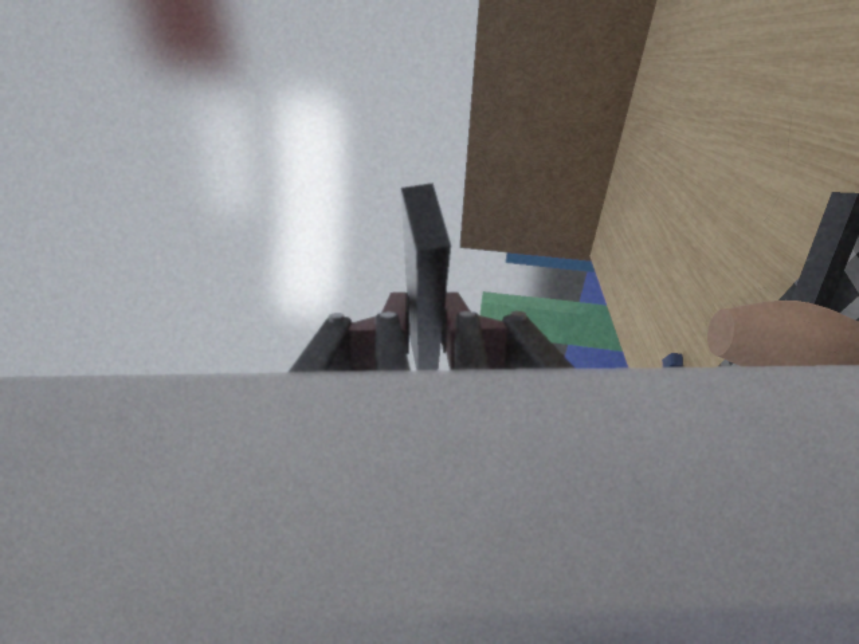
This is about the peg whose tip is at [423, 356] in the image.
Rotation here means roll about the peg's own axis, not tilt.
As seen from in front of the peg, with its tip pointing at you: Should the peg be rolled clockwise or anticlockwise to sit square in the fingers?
anticlockwise
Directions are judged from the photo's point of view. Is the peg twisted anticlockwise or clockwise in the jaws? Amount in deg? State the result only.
11° anticlockwise
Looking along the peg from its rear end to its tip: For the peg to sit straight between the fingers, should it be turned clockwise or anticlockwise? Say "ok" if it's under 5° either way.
clockwise
